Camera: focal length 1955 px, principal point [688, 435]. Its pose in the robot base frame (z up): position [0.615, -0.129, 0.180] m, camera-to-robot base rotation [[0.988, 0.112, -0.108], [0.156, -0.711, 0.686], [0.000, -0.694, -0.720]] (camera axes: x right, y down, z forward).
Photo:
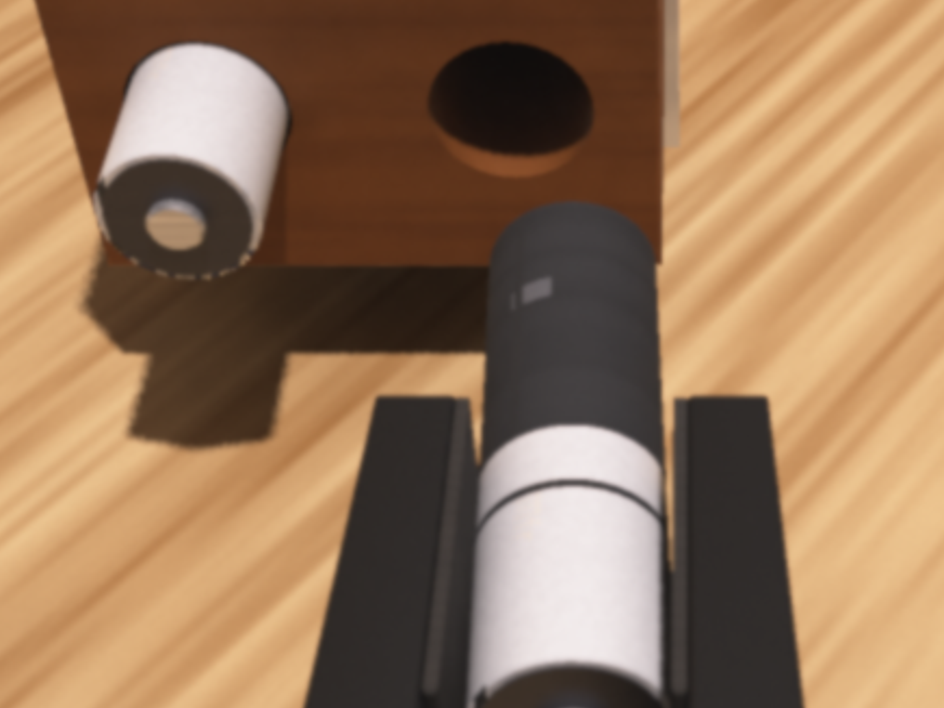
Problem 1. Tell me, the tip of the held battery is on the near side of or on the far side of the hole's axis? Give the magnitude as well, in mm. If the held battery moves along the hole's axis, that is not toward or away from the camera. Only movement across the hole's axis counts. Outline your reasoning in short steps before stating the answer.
Tip at [573, 266], hole at [511, 111]
Gap along the axis ≈ 19.1 mm
Pushed straight in, it lands at [581, 129]
Its miss has a component of 11.8 px to the far side
Scale that way ≈ 8.76 px/mm
Offset = 11.8 / 8.76 = 1.3 mm
So: 1.3 mm to the far side
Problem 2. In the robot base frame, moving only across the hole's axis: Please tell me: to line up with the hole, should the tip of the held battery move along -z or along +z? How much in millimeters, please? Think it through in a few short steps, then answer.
Move right ≈ -6.6 mm, along [0.98, 0.15, -0.12]
Move to the far side ≈ -1.3 mm, along [-0.12, -0.02, -0.99]
z: -6.6 × -0.12 + -1.3 × -0.99 = 2.1 mm
So: 2.1 mm +z
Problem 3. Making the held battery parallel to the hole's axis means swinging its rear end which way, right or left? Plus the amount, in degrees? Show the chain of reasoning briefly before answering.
Tip at [573, 266]
30 mm back along its center line: [572, 516]
If it were straight, that would be at [556, 529]
The difference has a component of 14.3 px right
At about 13.38 px/mm, that's 14.3 / 13.38 = 1.1 mm
Its rear end leans asin(1.1 / 30) = 2° that way, so its tip points left
So: 2° left
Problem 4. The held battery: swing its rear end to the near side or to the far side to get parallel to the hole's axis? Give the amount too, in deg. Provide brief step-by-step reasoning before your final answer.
If it were straight, the held battery would be seen about 41° from end-on
It's seen about 38° from end-on
Its rear end leans 41 - 38 = 3° to the near side, so its tip points to the far side
So: 3° to the far side
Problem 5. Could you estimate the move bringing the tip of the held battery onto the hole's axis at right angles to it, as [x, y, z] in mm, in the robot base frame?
[-6.3, -1.0, 2.1]
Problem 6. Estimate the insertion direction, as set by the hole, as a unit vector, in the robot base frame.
[-0.16, 0.99, 0.00]
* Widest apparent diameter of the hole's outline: 167 px
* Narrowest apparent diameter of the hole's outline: 134 px
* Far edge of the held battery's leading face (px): [566, 329]
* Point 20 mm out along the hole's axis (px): [496, 254]
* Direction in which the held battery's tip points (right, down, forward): [-0.04, -0.69, 0.73]
